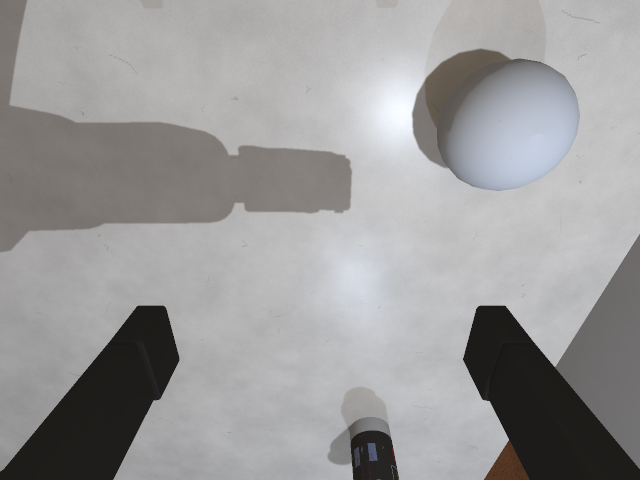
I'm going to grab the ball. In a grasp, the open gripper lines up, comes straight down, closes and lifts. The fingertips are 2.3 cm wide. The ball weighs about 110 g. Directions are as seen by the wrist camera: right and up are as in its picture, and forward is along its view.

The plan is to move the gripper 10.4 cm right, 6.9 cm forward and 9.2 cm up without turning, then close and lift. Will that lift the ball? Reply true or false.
true

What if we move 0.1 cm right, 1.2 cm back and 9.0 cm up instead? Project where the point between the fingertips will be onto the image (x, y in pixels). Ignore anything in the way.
(324, 58)

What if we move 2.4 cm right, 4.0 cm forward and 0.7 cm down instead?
(372, 324)

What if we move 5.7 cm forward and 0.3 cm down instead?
(320, 308)

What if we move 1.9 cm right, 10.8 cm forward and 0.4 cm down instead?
(348, 294)

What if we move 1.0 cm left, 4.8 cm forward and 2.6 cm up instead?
(300, 253)

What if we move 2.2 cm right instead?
(384, 334)

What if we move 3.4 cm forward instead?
(320, 312)
